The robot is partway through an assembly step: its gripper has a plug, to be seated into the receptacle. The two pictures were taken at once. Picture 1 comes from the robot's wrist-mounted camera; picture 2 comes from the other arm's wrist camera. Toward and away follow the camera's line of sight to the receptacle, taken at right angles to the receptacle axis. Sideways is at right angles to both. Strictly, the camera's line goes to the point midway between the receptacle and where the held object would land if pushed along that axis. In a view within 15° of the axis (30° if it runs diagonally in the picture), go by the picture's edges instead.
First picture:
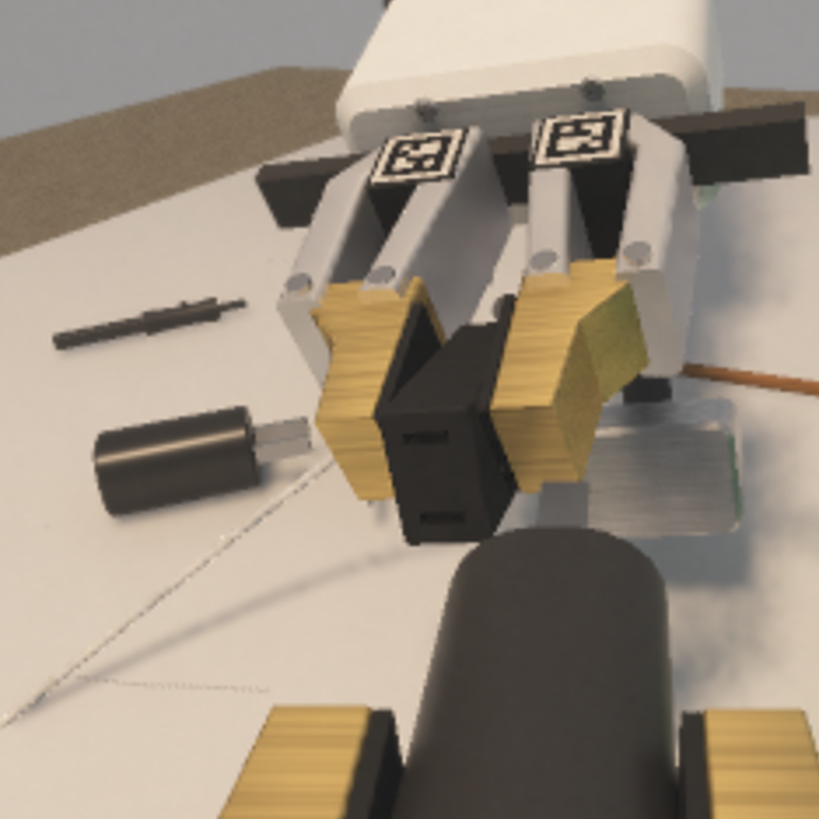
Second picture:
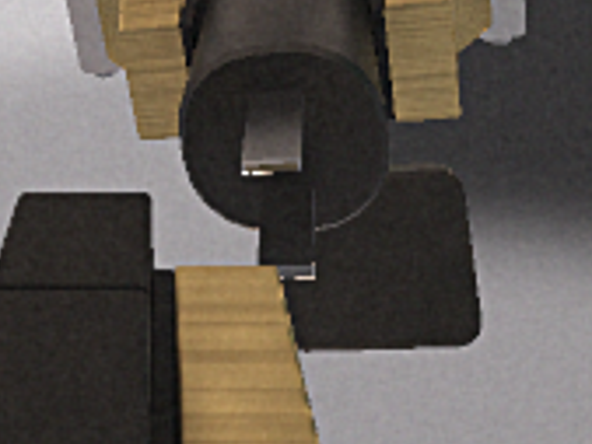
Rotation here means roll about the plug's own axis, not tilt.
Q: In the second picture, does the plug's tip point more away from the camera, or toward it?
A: Toward
